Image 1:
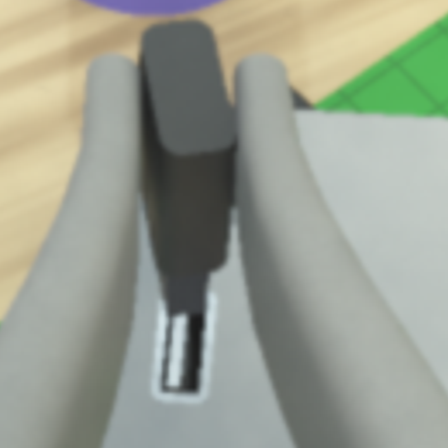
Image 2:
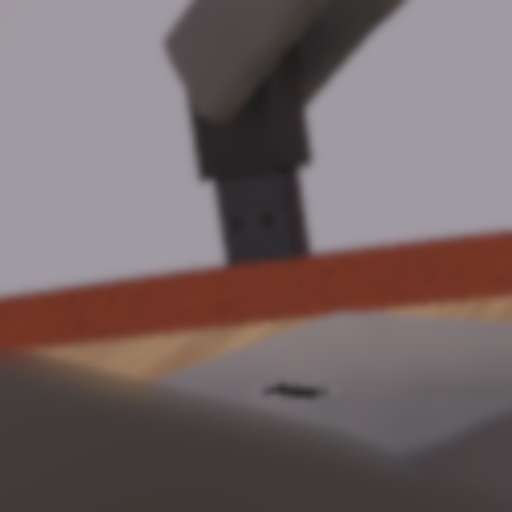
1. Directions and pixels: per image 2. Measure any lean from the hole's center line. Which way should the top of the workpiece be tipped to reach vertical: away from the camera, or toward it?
toward
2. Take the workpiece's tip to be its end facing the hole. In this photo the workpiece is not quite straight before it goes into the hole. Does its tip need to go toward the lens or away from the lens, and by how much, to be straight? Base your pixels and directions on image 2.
Away from the lens, 4.3°
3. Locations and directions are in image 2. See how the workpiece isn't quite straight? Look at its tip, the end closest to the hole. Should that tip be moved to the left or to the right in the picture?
Right
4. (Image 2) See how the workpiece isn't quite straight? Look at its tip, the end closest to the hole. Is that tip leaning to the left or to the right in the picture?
Left
